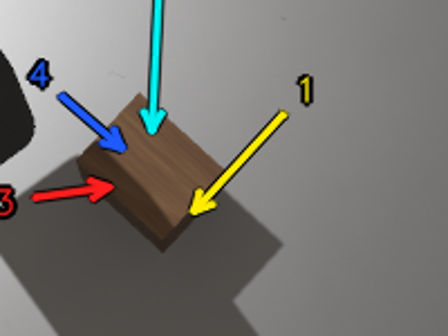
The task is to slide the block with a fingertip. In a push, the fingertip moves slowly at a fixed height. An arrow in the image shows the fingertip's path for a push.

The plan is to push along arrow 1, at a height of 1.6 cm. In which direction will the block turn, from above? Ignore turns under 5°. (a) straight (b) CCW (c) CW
c
